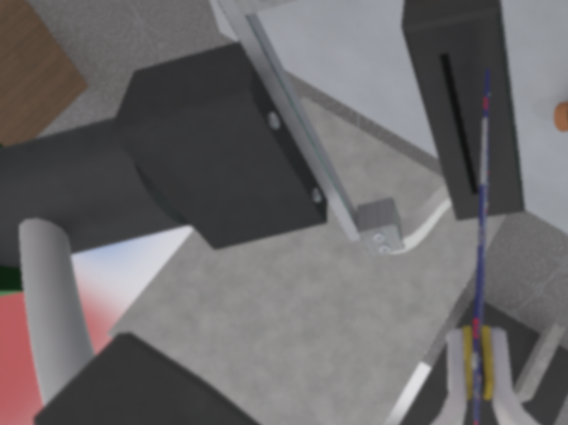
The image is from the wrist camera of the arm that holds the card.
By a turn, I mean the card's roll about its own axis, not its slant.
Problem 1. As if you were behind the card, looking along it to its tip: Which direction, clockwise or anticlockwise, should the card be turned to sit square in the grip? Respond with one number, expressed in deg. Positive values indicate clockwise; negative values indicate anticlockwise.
3

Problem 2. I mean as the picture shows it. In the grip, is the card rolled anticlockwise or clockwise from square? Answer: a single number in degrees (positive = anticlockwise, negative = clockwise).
3

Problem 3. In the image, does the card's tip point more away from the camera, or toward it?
away

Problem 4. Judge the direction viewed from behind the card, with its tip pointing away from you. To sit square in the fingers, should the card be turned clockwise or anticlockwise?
clockwise

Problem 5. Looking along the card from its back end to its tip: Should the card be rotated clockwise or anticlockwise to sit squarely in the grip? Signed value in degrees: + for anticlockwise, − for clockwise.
-3
